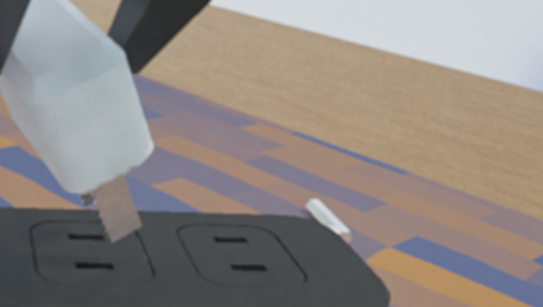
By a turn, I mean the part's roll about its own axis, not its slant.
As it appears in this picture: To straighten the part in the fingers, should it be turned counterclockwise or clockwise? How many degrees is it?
Counterclockwise, 3°

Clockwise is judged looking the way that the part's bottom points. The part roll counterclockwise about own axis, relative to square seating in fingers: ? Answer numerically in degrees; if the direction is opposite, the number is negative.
-3

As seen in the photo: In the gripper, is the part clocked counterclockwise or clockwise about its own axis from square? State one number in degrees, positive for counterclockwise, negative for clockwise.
-3
